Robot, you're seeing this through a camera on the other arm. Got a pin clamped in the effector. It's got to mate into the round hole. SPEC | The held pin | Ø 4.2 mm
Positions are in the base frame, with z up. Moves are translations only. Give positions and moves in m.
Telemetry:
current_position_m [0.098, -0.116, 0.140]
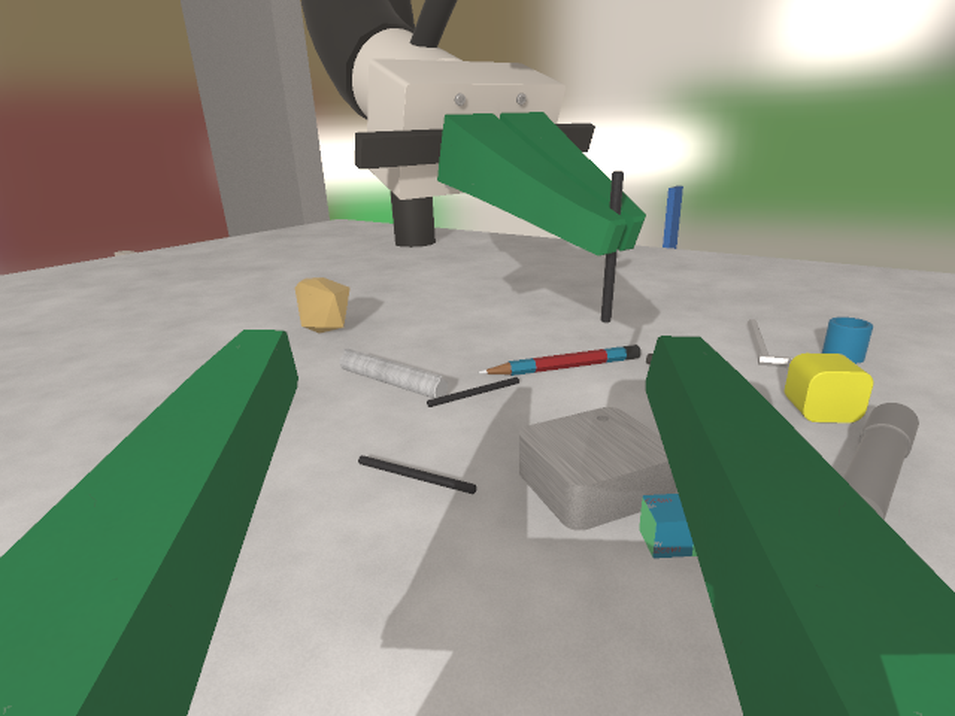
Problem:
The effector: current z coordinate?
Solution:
0.140 m
